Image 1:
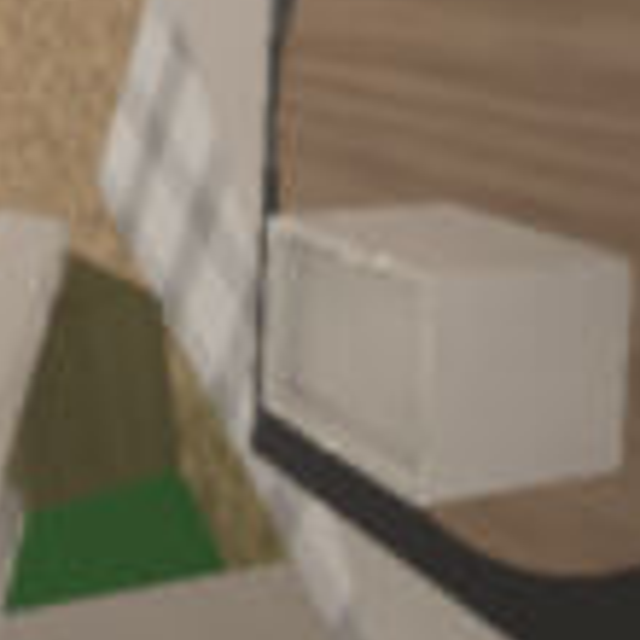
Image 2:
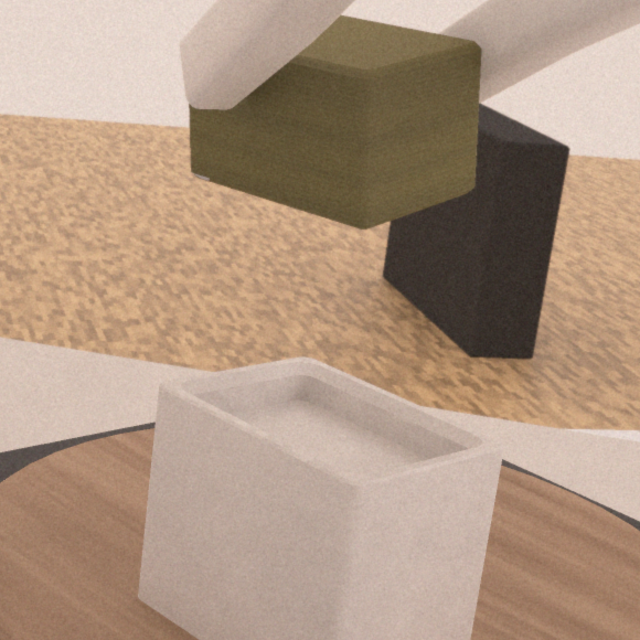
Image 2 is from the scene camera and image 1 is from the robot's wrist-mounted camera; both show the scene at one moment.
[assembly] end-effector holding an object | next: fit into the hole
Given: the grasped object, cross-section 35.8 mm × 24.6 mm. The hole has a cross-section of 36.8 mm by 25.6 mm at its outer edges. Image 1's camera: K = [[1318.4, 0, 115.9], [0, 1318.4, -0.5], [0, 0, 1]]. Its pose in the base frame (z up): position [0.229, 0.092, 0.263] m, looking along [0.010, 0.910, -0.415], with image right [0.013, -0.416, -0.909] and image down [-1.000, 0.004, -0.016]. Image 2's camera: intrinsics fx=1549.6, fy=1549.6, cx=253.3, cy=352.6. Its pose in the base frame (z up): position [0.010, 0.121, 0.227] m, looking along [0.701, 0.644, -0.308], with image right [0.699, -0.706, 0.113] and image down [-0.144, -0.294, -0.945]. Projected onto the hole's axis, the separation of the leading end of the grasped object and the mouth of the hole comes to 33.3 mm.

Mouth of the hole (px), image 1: (337,347)
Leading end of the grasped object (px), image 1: (119,346)
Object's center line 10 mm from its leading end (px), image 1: (56,364)
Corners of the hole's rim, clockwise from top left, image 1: (277,237), (416,296), (407,477), (270,390)
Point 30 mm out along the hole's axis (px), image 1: (161,367)
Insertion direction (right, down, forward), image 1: [0.91, 0.02, 0.42]
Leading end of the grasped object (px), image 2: (330,184)
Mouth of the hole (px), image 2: (328,412)
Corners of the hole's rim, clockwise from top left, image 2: (185,385), (306,364), (477,440), (355,471)
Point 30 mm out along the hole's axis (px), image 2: (355,218)
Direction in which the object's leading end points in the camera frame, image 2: [0.01, 0.91, 0.41]
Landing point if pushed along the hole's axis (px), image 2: (302,396)
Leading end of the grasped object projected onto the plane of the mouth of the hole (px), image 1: (312,327)
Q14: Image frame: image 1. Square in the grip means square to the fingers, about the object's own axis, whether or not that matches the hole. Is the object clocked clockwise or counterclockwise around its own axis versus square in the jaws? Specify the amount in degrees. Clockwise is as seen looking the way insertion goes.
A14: 19° counterclockwise
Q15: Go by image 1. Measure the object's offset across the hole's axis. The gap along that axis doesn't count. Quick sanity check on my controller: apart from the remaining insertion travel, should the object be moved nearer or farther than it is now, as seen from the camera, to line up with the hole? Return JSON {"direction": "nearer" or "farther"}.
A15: {"direction": "nearer"}
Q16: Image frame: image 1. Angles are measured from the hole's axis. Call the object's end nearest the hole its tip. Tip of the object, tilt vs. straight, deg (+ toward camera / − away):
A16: 3°
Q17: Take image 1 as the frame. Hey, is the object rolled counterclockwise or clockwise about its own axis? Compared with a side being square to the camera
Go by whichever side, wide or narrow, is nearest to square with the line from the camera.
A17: Clockwise
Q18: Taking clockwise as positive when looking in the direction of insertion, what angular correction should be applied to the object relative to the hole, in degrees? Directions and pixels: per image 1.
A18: 3°
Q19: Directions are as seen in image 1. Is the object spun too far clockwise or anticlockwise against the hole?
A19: anticlockwise
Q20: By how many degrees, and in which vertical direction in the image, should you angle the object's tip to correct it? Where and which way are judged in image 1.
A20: 9° down
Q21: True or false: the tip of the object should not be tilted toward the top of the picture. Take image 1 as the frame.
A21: True
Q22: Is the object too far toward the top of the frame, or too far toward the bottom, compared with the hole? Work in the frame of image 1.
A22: Too far toward the top
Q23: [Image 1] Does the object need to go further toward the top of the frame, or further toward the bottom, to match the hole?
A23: Further toward the bottom
